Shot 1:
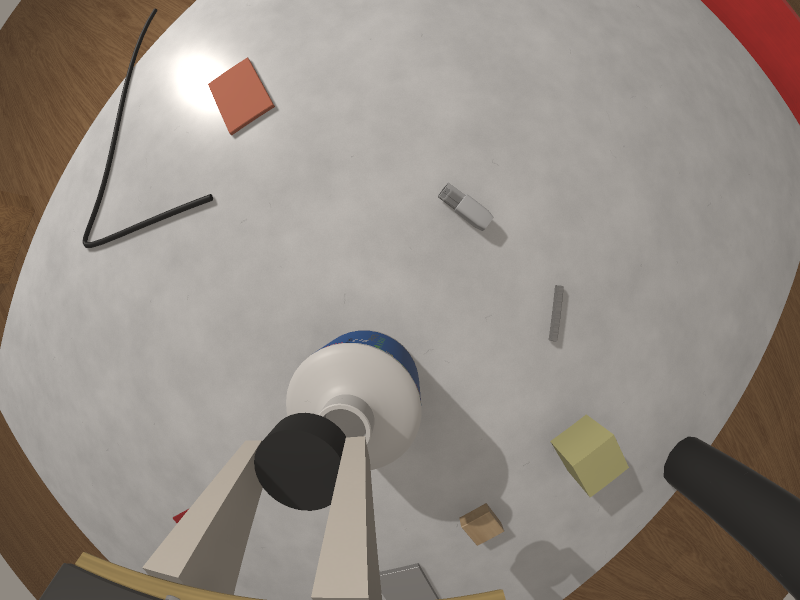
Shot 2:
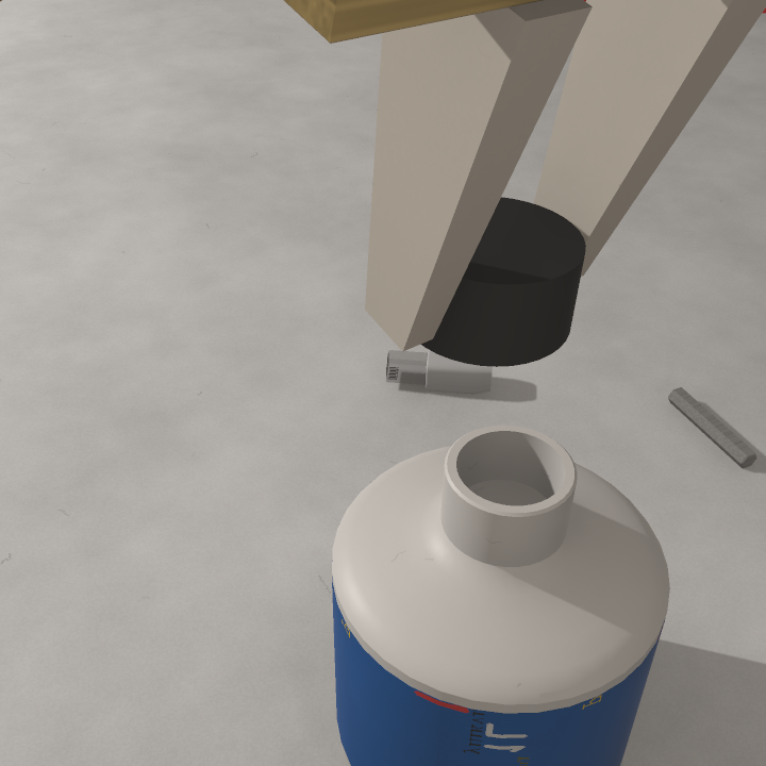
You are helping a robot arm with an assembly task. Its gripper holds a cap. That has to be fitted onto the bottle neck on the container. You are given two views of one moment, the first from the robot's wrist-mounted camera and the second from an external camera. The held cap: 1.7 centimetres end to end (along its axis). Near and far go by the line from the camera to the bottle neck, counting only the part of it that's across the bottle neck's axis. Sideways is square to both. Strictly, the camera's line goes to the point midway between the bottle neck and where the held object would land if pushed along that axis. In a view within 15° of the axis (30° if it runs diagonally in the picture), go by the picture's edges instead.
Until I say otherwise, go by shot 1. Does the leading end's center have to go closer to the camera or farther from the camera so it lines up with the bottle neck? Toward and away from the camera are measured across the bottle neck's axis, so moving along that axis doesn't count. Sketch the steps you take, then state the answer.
Shot 1: leading end at (309, 451), bottle neck at (342, 431)
Shot 2: leading end at (484, 317), bottle neck at (510, 466)
Let g be the gap along the axis, d the offset away from shot 1's camera, and s the offset to the right in shot 1
s ≈ -7.9 mm
In shot 1 it looks 12.7 mm out along the axis: 0.43 g + 0.9 d + 0.05 s = 12.7
In shot 2 it looks 27.3 mm out along the axis: 0.73 g - 0.66 d + 0.16 s = 27.3
Solving: g = 36.5 mm, d = -2.9 mm
Final answer: Farther

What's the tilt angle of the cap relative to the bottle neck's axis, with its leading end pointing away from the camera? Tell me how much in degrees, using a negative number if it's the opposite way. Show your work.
Leading end at (309, 451)
10 mm back along its center line: (303, 463)
If it were straight, that would be at (302, 463)
The difference has a component of 0.4 px closer to the camera
At about 2.27 px/mm, that's 0.4 / 2.27 = 0.2 mm
Its rear end leans asin(0.2 / 10) = 1° that way, so its leading end points farther from the camera
Final answer: 1

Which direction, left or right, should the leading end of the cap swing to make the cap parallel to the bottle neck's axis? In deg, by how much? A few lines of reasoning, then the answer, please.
Leading end at (309, 451)
10 mm back along its center line: (303, 463)
If it were straight, that would be at (302, 463)
The difference has a component of 1.0 px right
At about 2.84 px/mm, that's 1.0 / 2.84 = 0.4 mm
Its rear end leans asin(0.4 / 10) = 2° that way, so its leading end points left
Final answer: Right, 2°
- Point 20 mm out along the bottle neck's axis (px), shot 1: (333, 449)
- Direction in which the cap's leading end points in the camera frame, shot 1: [-0.01, -0.03, 1.00]
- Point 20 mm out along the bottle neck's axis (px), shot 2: (519, 393)
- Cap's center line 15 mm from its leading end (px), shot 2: (493, 247)
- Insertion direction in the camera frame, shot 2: [-0.01, 0.78, 0.63]
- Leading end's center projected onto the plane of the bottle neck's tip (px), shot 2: (471, 458)
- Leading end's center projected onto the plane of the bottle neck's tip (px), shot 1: (330, 418)
